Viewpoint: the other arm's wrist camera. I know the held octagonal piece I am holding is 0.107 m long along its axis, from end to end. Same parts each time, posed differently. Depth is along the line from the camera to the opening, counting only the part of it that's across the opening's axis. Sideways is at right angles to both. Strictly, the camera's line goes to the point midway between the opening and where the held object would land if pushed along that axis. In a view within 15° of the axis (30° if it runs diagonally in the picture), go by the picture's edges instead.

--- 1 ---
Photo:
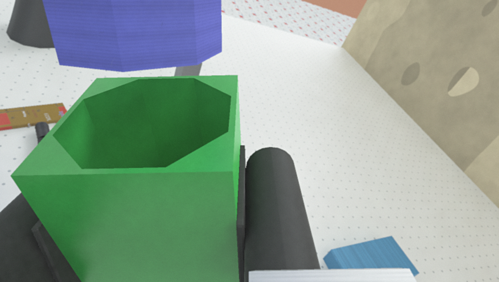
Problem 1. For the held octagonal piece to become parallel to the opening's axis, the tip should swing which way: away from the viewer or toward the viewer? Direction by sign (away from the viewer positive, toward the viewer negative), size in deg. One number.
8
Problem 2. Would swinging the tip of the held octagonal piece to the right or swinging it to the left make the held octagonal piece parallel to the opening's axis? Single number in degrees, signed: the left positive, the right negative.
-6
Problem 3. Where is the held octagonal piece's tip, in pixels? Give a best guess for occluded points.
(142, 51)
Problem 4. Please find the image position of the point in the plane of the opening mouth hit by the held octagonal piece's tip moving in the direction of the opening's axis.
(154, 99)

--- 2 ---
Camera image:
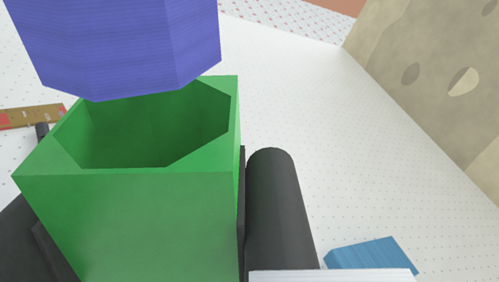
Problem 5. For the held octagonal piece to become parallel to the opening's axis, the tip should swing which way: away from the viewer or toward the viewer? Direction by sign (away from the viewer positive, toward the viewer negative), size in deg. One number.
0
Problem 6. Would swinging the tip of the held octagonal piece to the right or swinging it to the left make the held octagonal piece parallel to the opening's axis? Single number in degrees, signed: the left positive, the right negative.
0
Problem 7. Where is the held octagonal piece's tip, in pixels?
(137, 59)
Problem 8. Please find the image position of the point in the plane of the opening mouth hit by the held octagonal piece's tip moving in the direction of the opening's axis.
(150, 113)

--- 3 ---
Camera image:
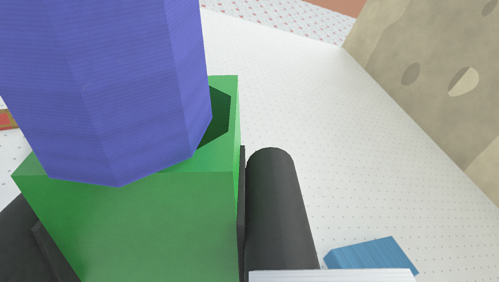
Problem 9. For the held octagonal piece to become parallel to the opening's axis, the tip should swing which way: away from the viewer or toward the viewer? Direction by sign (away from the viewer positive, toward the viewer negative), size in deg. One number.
-1
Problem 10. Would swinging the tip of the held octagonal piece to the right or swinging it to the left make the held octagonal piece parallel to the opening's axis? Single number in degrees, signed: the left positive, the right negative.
0
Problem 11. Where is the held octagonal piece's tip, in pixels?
(129, 128)
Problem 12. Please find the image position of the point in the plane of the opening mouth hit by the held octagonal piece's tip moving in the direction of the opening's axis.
(130, 130)

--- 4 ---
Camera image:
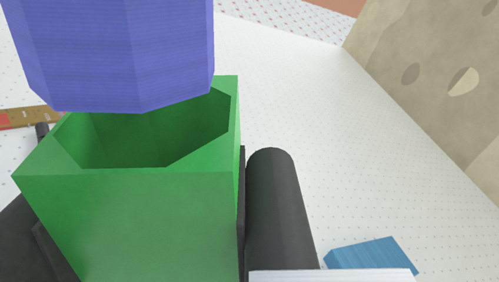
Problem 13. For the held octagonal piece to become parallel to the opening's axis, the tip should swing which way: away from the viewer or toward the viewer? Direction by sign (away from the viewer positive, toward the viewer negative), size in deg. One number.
5
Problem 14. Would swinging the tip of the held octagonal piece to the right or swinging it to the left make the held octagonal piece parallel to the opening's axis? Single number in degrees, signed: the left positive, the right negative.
-5
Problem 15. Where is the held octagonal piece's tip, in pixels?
(131, 78)
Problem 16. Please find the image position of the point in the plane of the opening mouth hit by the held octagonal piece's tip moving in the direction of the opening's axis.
(143, 120)

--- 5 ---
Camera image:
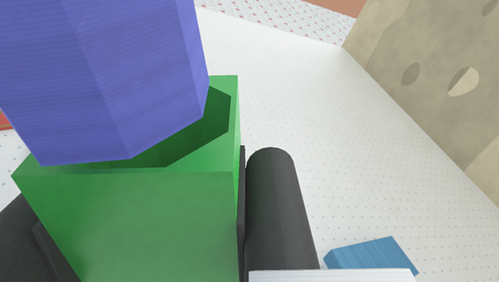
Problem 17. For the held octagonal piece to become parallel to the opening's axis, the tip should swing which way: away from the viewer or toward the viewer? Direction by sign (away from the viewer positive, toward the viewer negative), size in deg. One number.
2
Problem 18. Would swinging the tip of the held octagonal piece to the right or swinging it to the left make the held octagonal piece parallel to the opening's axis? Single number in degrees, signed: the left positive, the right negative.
4
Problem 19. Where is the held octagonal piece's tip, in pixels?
(121, 106)
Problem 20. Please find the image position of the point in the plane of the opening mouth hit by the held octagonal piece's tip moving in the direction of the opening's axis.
(131, 139)

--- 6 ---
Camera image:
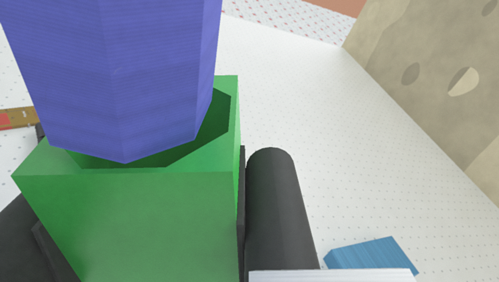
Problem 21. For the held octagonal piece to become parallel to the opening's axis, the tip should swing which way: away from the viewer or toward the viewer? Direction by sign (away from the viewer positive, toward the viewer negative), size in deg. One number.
-12
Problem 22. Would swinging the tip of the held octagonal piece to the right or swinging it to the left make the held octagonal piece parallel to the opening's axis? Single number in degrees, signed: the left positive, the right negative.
-7
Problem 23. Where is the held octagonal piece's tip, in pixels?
(128, 100)
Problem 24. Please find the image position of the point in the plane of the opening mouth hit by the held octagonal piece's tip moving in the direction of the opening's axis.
(135, 121)
